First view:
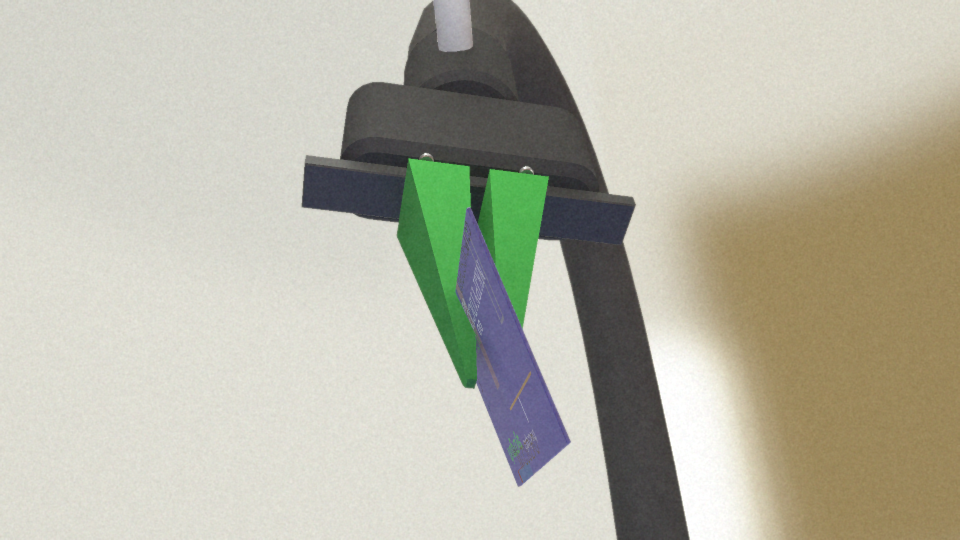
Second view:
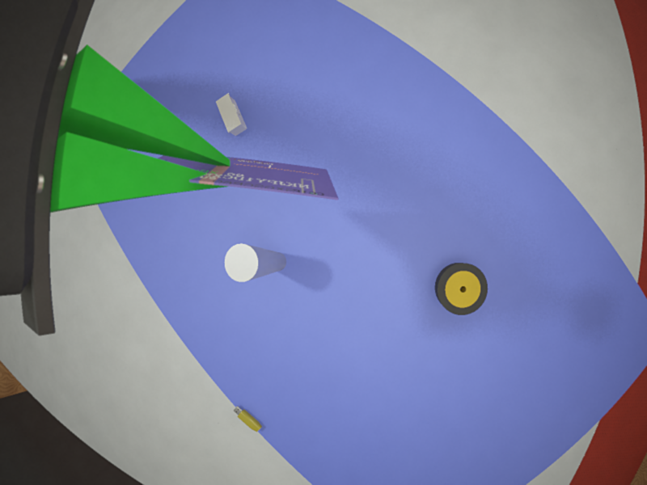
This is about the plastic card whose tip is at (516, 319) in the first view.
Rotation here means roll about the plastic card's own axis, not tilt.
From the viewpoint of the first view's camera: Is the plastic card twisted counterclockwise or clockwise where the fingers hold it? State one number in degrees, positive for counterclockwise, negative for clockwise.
24
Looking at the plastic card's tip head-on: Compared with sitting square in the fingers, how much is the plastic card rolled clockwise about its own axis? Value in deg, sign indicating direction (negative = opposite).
-24
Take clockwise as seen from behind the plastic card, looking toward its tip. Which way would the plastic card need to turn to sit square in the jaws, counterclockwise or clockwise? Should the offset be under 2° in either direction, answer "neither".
counterclockwise
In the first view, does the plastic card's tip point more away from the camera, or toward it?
toward
